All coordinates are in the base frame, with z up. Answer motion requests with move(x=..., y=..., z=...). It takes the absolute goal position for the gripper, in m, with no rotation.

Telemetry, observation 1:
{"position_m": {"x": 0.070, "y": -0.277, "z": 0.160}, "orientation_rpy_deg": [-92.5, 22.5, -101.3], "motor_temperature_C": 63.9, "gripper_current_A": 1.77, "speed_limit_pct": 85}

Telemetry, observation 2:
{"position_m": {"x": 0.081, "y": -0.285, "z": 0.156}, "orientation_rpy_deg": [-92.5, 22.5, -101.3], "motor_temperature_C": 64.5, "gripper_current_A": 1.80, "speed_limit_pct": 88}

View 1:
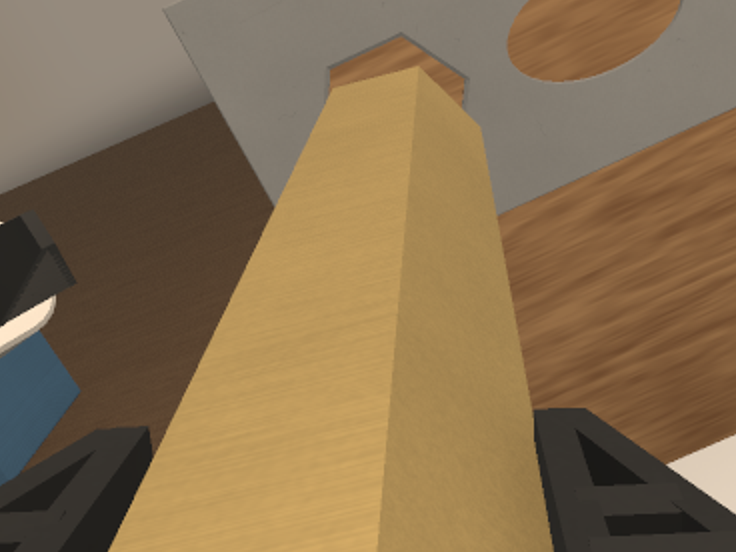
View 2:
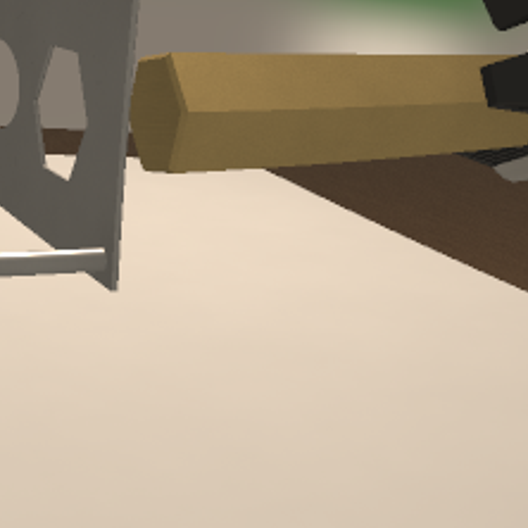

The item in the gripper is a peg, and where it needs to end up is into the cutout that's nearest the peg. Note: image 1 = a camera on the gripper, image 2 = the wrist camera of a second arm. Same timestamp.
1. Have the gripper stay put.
move(x=0.081, y=-0.285, z=0.156)
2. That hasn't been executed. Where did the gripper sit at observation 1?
{"x": 0.070, "y": -0.277, "z": 0.160}
